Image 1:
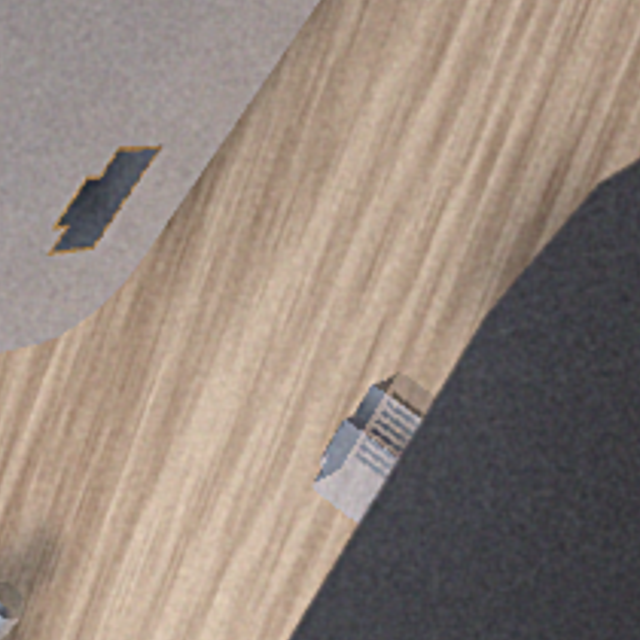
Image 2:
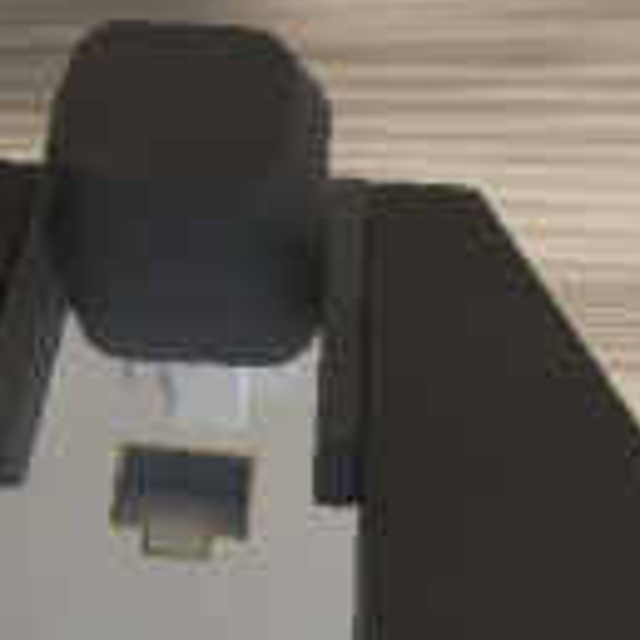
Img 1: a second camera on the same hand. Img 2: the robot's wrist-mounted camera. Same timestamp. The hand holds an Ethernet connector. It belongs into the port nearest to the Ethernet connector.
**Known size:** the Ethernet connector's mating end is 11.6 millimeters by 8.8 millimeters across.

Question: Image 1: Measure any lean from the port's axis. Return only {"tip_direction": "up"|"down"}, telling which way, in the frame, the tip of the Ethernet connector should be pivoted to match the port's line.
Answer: {"tip_direction": "up"}
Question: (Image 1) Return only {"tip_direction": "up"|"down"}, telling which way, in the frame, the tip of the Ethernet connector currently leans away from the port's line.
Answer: {"tip_direction": "down"}
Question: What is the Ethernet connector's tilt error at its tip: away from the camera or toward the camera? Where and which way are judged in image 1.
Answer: The tip is off by 2.8° away from the camera.
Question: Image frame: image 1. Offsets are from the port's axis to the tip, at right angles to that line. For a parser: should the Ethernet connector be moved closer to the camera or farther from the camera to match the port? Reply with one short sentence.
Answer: It should be moved closer to the camera.
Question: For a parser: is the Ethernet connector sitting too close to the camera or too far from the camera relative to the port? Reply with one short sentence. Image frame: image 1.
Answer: It is too far from the camera.
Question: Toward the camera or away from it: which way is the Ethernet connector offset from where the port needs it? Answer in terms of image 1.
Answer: Away
